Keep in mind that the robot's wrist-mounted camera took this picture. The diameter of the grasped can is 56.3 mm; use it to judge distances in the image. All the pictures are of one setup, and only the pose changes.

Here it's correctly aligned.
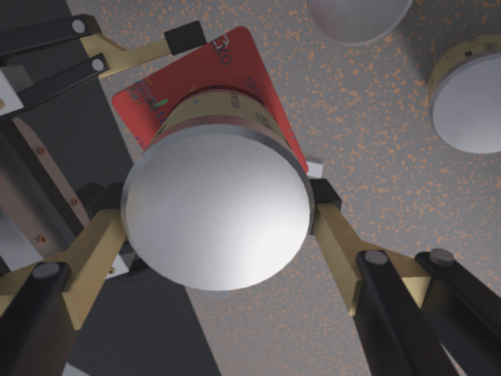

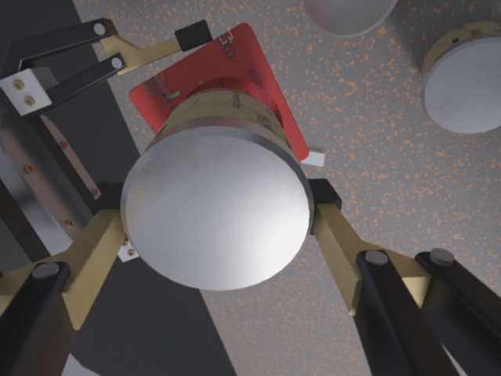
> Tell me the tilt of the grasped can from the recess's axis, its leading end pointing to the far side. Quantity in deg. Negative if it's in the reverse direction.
-1
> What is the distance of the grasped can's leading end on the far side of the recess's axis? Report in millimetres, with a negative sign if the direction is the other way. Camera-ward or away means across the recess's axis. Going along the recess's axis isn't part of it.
0.7
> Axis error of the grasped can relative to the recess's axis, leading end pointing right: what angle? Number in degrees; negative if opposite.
1
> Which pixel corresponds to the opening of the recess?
(229, 134)
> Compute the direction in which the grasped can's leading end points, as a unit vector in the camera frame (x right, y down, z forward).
[-0.05, -0.46, 0.89]
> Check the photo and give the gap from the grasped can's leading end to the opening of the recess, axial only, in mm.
22.6 mm

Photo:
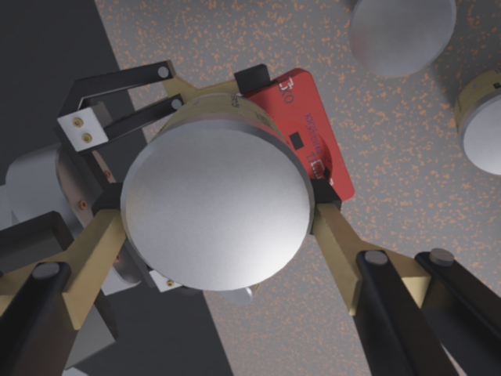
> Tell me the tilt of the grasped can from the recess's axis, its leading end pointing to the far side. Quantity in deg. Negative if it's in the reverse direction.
2
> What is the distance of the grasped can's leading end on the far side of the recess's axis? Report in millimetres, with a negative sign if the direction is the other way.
-21.8
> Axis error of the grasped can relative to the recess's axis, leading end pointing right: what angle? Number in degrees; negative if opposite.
0
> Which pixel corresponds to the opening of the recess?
(279, 173)
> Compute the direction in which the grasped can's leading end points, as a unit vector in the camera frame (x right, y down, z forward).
[-0.07, -0.40, 0.91]
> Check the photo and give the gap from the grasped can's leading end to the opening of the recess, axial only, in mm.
13.0 mm

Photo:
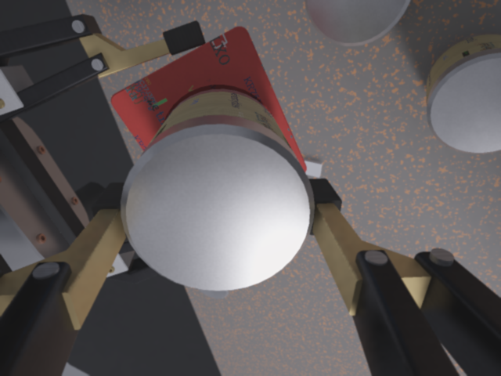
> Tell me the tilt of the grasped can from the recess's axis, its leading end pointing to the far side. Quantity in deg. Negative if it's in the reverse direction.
0
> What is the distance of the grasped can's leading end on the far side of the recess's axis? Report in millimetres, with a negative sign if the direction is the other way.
-0.1
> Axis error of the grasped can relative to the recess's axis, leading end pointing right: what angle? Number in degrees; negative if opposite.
0
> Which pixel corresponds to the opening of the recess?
(220, 146)
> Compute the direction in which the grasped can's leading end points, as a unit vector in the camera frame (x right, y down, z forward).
[-0.07, -0.44, 0.89]
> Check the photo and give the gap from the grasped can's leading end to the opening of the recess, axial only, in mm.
6.9 mm

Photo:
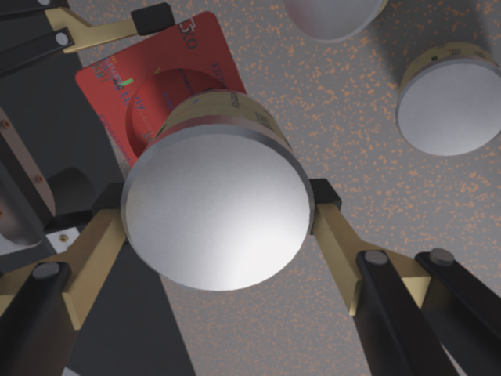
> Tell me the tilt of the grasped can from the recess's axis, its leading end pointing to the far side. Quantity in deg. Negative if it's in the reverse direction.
0
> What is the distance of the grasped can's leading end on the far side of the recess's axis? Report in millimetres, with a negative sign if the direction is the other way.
2.2
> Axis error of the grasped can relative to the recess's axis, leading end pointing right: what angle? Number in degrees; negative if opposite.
0
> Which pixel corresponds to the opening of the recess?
(186, 131)
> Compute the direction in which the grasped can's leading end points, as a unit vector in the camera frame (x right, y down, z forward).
[-0.07, -0.44, 0.90]
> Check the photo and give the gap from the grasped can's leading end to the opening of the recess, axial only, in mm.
11.7 mm

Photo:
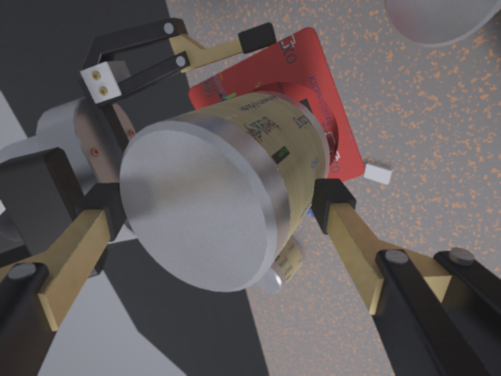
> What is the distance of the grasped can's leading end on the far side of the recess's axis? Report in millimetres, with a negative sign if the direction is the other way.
1.0
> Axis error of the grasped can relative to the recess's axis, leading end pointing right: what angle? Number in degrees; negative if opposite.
15
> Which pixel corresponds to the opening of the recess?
(280, 140)
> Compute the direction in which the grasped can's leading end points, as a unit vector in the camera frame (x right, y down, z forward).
[0.45, -0.39, 0.81]
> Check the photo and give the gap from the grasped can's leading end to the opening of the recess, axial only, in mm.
21.4 mm

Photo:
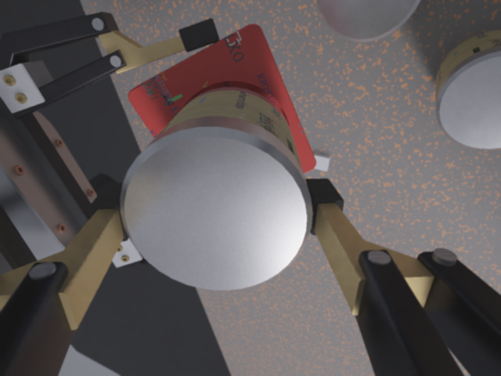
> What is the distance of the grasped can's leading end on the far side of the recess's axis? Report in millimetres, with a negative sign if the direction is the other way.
-0.3
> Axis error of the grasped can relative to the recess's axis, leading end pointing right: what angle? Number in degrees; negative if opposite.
5
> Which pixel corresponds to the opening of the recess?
(233, 141)
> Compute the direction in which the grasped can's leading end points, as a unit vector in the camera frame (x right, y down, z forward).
[0.03, -0.46, 0.89]
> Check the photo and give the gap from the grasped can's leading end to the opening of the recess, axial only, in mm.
12.2 mm

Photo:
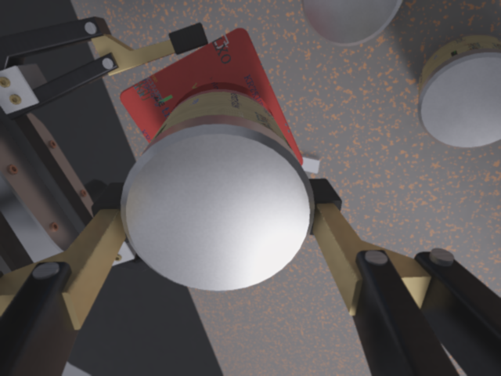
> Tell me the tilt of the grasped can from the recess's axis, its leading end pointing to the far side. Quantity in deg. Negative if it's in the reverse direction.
0
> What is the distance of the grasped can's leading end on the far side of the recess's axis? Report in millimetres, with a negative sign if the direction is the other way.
-0.4
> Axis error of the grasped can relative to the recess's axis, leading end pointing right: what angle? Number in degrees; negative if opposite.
0
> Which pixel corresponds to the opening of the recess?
(222, 140)
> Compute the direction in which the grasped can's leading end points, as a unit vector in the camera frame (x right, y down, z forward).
[-0.07, -0.44, 0.90]
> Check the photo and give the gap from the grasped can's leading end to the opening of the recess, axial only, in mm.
17.6 mm
